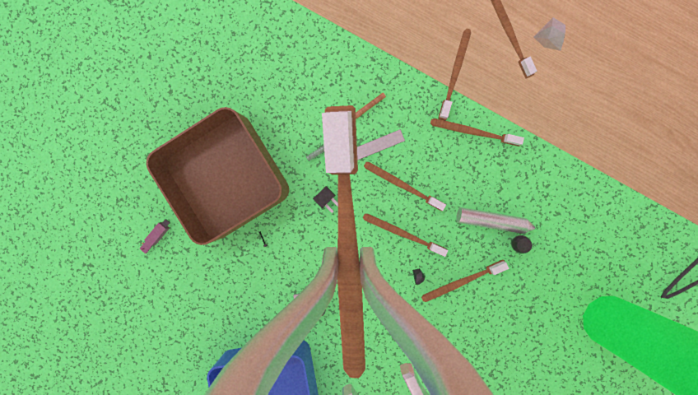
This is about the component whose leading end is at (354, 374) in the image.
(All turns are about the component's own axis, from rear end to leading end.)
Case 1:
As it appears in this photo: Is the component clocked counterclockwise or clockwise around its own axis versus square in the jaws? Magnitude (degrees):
Clockwise, 9 degrees
